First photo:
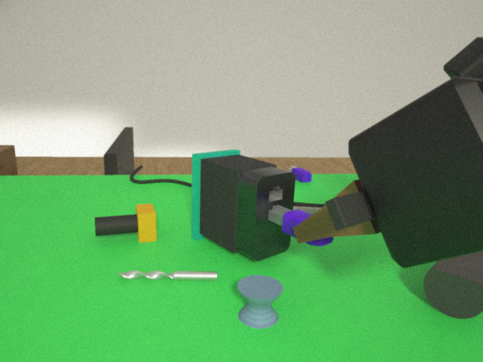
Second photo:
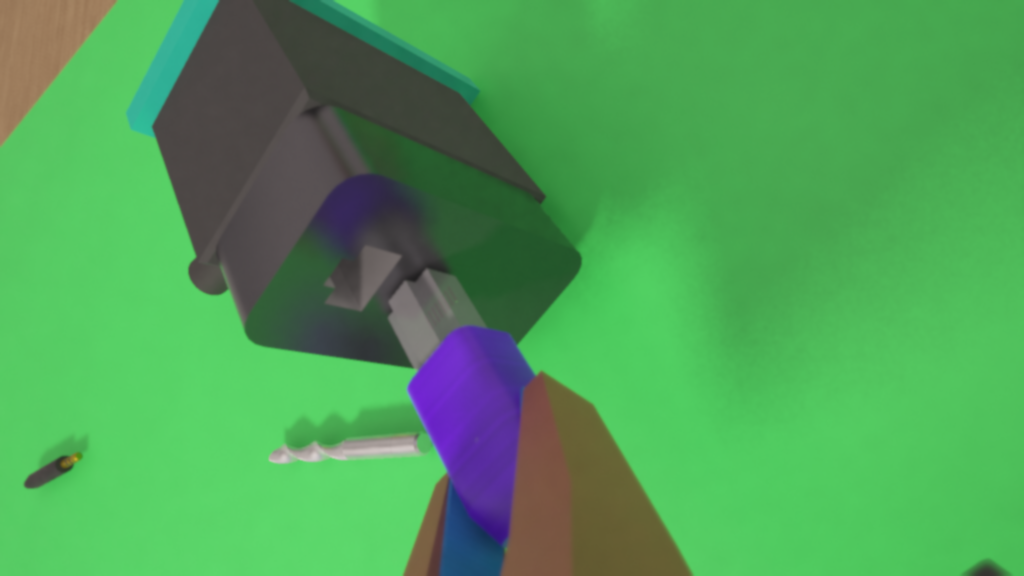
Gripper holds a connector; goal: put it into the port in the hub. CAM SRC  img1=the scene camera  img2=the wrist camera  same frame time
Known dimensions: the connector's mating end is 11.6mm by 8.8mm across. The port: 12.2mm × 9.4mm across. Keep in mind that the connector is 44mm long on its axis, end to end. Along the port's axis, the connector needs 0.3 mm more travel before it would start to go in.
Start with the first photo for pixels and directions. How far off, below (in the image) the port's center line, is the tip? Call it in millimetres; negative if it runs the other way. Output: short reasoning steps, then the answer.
Tip at (274, 213), port at (275, 195)
Gap along the axis ≈ 0.3 mm
Pushed straight in, it lands at (274, 213)
Its miss has a component of 17.1 px toward the bottom of the picture
Scale that way ≈ 1.52 px/mm
Offset = 17.1 / 1.52 = 11.2 mm
Answer: 11.2
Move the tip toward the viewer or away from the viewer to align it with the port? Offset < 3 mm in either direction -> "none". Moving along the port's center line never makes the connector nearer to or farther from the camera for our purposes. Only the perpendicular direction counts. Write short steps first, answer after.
The first photo: tip at (274, 213), port at (275, 195)
The second photo: tip at (421, 296), port at (363, 279)
Let g be the gap along the axis, d the offset away from the first photo's camera, and s the offset downward in the first photo
s ≈ 11.2 mm
In the first photo it looks 3.3 mm out along the axis: 0.74 g + 0.67 d - 0.02 s = 3.3
In the second photo it looks 7.2 mm across the axis (right is positive): 0.98 d + 0.22 s = 7.2
Solving: g = 0.4 mm, d = 4.8 mm
Answer: toward
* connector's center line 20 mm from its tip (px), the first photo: (296, 223)
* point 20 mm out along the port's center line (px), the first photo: (298, 203)
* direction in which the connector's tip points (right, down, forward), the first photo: [-0.62, -0.24, 0.75]
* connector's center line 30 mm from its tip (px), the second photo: (501, 436)
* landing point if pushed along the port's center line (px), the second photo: (420, 294)
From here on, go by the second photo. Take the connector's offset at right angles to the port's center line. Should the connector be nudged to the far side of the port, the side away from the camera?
No
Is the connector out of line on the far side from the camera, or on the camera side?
On the far side from the camera, 10.2 mm.
